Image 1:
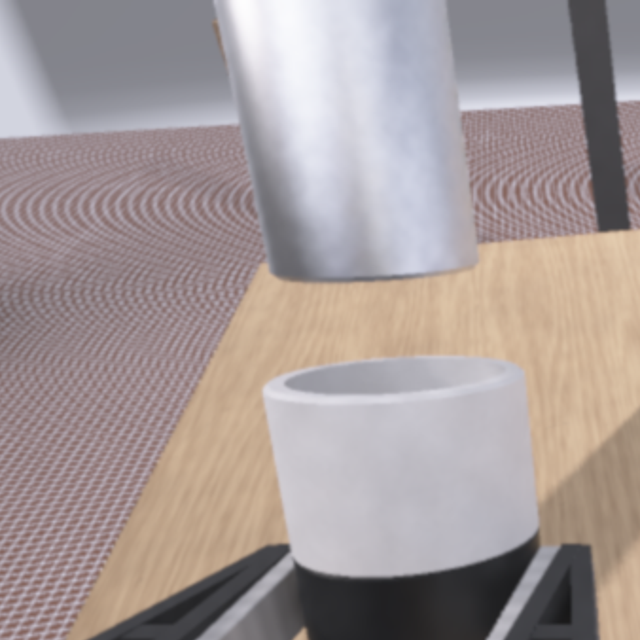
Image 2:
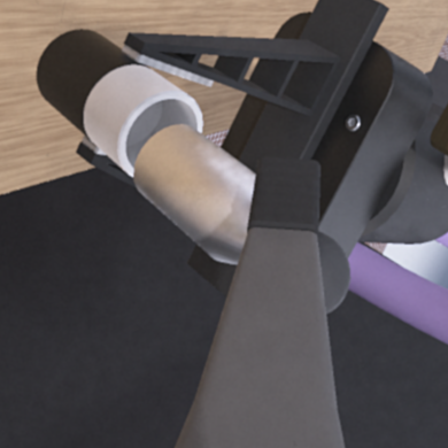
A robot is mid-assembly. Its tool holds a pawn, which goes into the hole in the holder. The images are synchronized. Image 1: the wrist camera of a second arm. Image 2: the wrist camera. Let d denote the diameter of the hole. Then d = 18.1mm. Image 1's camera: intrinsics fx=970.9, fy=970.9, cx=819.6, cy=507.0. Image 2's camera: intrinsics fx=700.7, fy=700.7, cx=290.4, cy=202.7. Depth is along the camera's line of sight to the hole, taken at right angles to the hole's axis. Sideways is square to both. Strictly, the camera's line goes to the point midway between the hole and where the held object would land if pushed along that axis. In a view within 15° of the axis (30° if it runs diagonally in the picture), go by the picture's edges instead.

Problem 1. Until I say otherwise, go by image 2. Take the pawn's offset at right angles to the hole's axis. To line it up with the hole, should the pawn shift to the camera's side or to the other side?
the other side

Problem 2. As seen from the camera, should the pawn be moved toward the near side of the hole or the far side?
far

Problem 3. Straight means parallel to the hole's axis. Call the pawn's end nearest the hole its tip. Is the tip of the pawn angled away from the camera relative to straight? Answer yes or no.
no

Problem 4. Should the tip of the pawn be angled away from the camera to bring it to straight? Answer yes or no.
yes

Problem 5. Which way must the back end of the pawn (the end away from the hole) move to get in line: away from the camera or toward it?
Toward it

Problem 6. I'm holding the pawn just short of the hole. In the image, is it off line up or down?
down

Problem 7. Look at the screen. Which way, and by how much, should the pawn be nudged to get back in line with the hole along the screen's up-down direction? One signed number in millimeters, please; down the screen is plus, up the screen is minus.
-3.1 mm

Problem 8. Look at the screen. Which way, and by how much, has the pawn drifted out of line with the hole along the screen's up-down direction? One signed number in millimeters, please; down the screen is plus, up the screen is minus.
+3.1 mm
